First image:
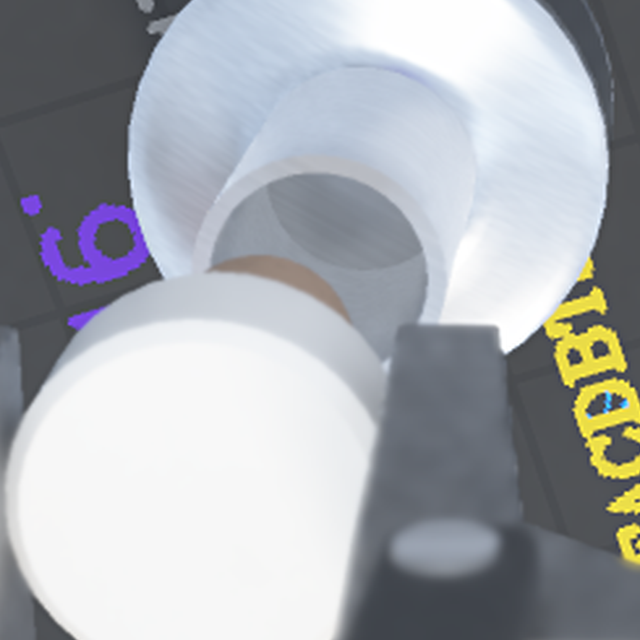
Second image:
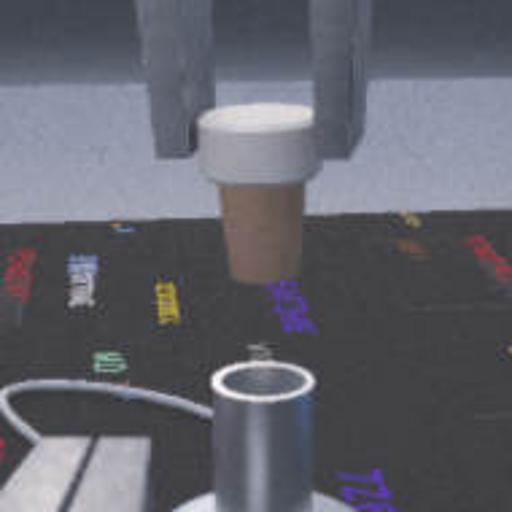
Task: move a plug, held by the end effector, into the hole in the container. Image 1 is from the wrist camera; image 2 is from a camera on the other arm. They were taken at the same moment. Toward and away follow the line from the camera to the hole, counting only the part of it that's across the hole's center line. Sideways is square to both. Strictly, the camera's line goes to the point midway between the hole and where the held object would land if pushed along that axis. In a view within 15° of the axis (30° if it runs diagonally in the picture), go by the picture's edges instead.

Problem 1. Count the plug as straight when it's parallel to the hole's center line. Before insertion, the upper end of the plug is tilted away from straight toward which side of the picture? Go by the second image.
Left
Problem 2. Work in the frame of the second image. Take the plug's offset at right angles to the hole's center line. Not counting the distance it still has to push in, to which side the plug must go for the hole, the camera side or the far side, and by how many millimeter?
To the far side, 2.5 mm.
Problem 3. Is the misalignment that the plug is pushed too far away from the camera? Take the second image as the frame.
No
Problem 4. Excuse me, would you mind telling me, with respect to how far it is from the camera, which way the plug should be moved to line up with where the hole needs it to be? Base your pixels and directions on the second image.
Farther from the camera
